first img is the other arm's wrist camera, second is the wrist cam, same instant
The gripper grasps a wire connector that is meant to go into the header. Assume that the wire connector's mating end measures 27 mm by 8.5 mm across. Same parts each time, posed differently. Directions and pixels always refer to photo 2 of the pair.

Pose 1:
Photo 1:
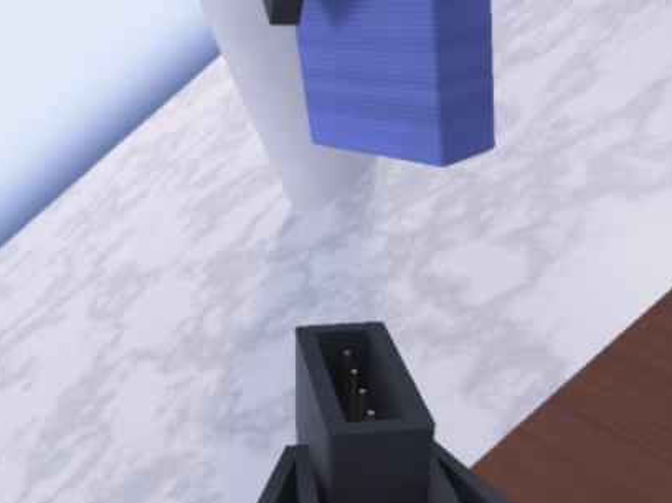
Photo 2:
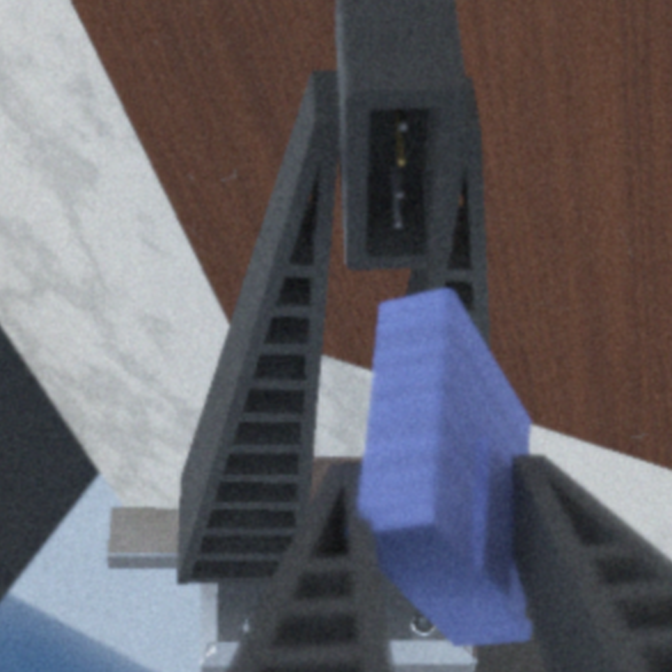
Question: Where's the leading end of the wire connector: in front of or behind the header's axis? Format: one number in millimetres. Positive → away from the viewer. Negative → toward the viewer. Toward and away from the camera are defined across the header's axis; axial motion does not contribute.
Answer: -3
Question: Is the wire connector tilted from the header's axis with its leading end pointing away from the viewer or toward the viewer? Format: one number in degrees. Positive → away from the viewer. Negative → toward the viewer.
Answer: 3
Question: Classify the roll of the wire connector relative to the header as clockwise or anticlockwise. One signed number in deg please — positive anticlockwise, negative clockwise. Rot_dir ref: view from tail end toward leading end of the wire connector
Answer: 26
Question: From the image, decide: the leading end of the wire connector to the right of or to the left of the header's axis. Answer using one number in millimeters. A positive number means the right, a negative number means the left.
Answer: 5

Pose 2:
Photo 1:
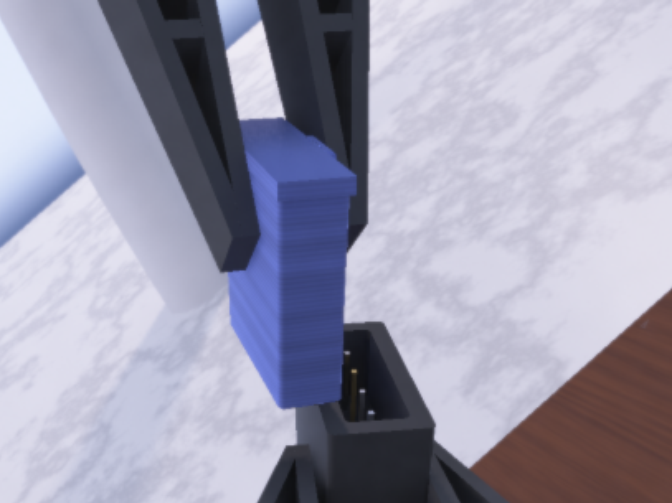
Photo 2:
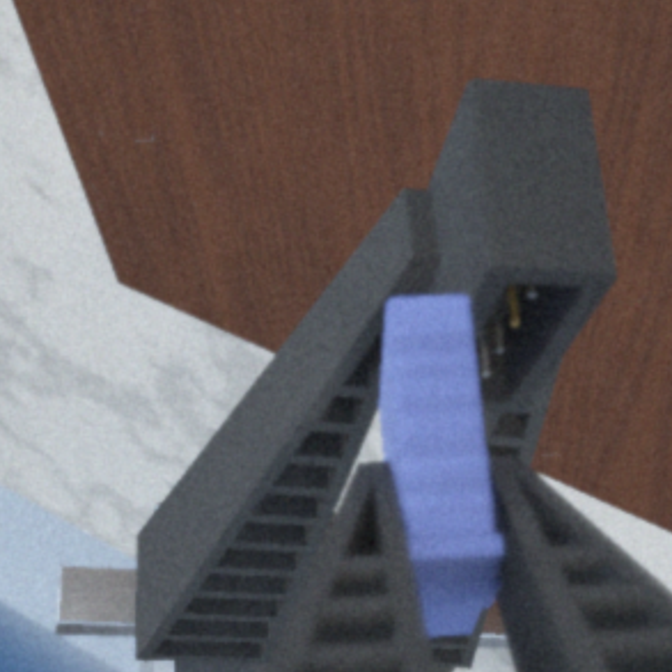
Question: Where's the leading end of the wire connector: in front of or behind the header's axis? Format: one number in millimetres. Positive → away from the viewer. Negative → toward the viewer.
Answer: -4
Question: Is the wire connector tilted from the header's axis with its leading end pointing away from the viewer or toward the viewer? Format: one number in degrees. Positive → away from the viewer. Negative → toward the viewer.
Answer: -1
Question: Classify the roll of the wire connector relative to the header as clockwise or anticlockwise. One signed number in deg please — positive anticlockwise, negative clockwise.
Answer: 10
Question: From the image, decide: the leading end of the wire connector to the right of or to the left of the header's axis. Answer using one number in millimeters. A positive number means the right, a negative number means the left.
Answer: -10

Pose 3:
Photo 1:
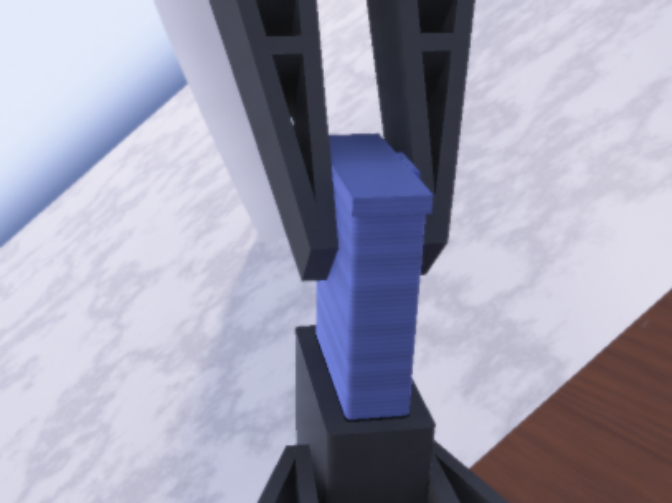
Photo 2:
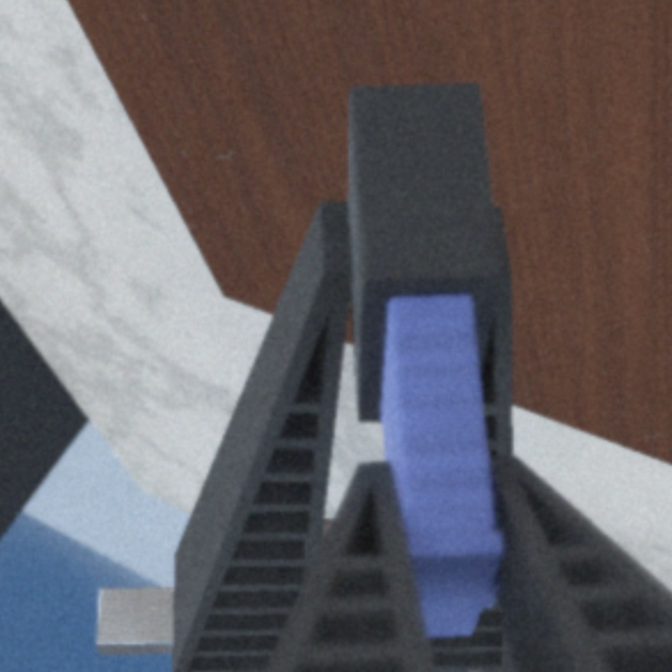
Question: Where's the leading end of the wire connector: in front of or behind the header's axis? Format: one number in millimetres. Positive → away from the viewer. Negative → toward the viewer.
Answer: 0
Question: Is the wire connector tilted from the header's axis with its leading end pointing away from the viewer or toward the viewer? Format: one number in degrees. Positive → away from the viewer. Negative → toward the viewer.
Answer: 0
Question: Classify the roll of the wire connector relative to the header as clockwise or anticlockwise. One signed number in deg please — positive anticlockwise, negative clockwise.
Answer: 0
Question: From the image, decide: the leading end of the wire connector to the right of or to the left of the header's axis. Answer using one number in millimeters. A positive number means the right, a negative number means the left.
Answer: 0
